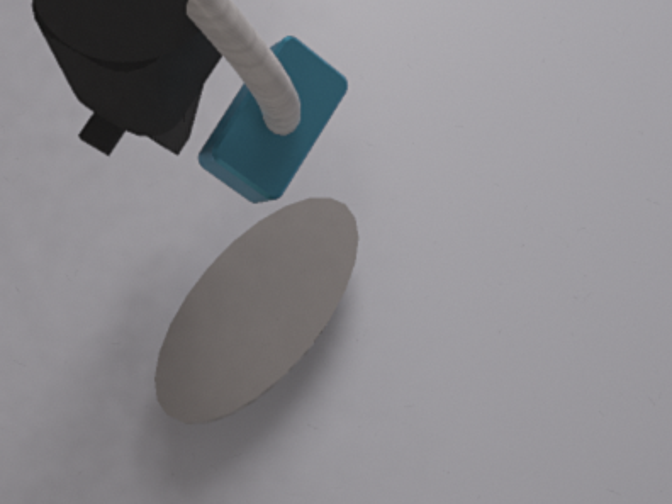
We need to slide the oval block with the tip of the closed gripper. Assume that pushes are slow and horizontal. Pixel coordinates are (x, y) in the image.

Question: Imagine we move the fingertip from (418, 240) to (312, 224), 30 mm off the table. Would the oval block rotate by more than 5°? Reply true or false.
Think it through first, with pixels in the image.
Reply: In the image, it goes mostly left.
The center of mass is at (258, 312).
The push's line passes above the center of mass.
Pushing left, above the center of mass, turns it counterclockwise.
Answer: true
